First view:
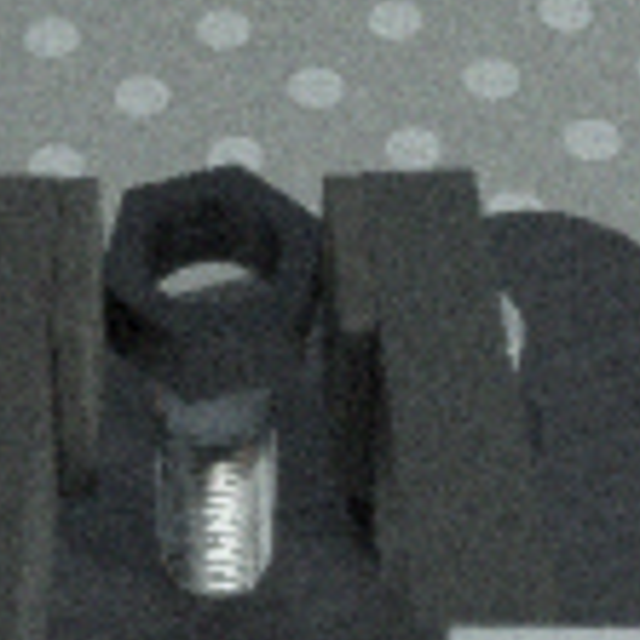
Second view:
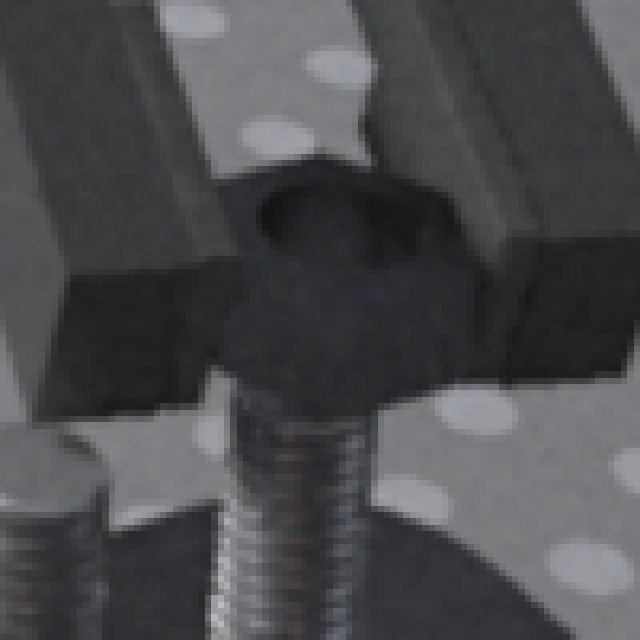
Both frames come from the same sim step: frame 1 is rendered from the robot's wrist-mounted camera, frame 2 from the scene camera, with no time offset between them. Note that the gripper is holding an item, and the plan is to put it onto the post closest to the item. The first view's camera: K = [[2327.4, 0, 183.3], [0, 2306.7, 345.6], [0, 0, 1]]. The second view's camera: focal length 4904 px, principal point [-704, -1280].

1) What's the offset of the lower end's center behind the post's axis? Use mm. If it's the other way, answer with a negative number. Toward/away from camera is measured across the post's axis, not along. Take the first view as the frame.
3
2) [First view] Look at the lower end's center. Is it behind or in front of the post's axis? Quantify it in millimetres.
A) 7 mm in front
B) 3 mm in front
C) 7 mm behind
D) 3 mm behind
D
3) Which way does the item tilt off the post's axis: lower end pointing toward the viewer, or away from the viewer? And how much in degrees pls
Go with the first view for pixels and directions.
0 degrees
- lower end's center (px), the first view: [212, 315]
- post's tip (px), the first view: [214, 391]
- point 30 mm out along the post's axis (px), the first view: [210, 77]
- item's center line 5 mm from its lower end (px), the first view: [212, 268]
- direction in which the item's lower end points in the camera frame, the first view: [0.02, 0.59, 0.81]
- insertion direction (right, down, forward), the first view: [0.02, 0.59, 0.81]
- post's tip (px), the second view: [305, 381]
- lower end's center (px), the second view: [330, 341]
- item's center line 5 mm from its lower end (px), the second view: [337, 257]
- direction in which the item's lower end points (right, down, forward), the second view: [-0.01, 0.97, 0.26]
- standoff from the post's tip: 4 mm
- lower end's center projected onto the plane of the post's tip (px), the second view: [325, 413]
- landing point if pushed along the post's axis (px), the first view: [213, 355]
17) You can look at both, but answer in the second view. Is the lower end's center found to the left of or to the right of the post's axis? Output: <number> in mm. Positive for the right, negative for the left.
1
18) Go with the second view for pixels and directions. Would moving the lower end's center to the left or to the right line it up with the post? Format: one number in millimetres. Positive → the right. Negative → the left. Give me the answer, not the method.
-1
